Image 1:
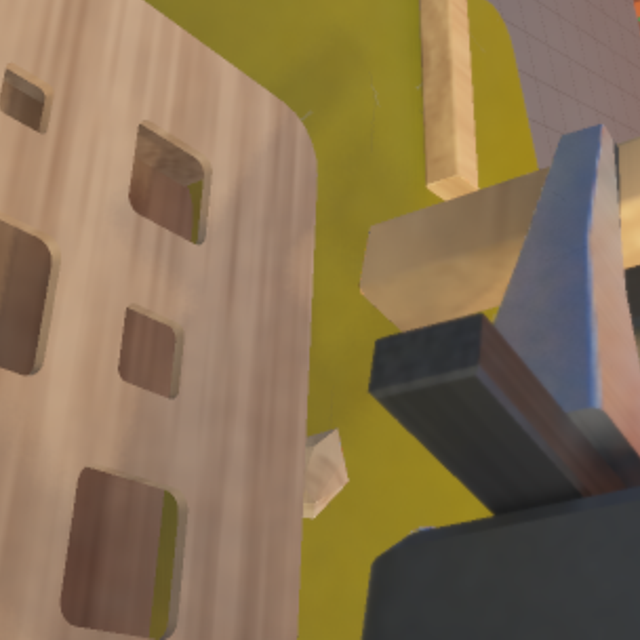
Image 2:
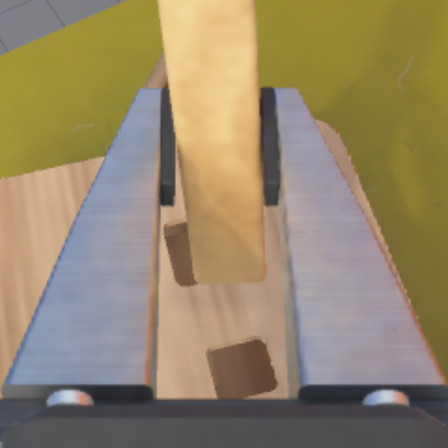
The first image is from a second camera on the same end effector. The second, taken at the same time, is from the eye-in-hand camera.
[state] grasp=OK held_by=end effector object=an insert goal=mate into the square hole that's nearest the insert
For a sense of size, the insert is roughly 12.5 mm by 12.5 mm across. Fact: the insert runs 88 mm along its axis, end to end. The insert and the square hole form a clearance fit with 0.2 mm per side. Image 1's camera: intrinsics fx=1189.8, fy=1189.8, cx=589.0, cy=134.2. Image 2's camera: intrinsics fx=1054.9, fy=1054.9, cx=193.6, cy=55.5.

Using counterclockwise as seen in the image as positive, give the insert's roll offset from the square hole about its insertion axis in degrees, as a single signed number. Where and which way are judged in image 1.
-13
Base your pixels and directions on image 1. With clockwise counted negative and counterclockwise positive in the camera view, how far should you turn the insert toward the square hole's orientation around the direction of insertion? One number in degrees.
+13°
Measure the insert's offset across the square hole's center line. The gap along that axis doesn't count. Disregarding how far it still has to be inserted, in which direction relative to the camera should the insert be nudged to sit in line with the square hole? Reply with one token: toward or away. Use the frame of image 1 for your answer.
away
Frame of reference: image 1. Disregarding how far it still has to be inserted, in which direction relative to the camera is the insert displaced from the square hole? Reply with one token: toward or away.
toward
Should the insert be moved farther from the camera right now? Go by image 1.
Yes
